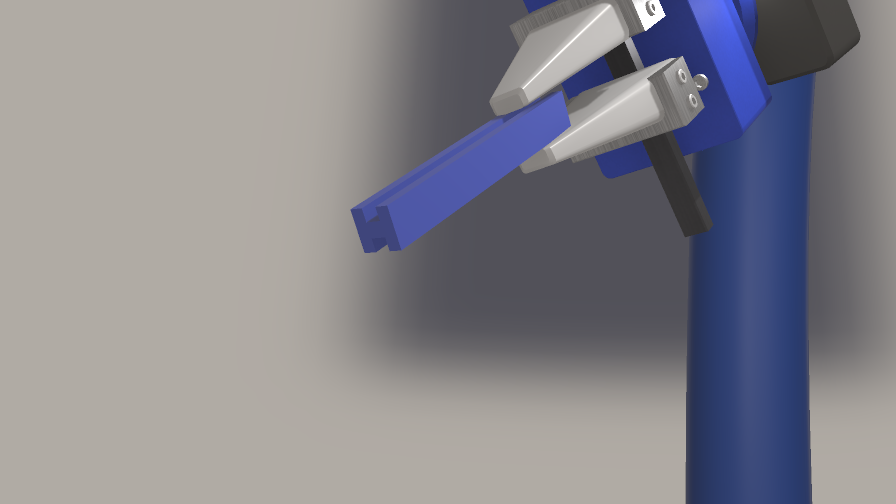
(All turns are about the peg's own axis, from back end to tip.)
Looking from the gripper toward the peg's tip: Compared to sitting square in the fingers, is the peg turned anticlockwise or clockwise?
anticlockwise
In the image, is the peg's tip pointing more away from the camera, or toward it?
toward
